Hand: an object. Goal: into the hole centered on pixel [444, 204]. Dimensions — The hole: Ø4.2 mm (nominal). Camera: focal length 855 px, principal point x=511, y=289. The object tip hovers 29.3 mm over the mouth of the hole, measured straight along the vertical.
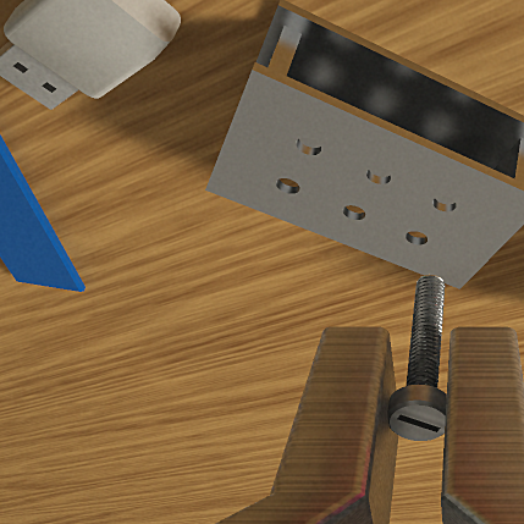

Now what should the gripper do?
Swing the object's tail end 4 deg left and 15 deg away from the camera, pivoting on its tip. Move the object 19.8 mm away from the camera. Then guide it straight in.
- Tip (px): x=430, y=284
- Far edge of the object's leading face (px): x=428, y=294
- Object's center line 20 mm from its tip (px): x=421, y=398
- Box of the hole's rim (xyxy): [432, 196, 456, 211]
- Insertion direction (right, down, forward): [0.12, -0.83, 0.54]
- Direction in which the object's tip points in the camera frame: [-0.01, -0.69, 0.73]
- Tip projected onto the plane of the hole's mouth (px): x=462, y=128
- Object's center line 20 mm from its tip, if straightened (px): x=403, y=417
